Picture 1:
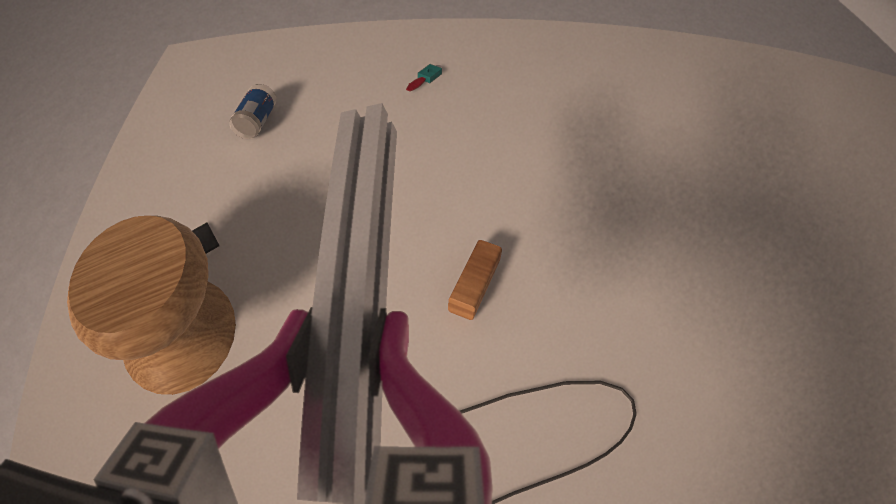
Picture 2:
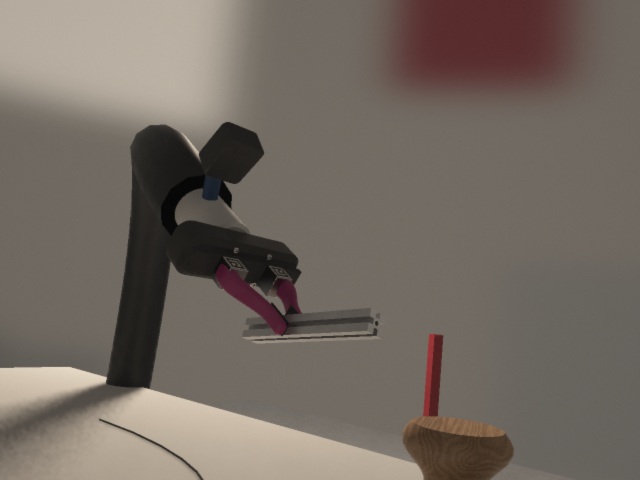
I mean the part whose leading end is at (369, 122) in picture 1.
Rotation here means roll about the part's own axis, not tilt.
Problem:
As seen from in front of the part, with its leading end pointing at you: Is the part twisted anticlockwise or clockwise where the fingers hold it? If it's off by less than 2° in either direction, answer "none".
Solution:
Clockwise
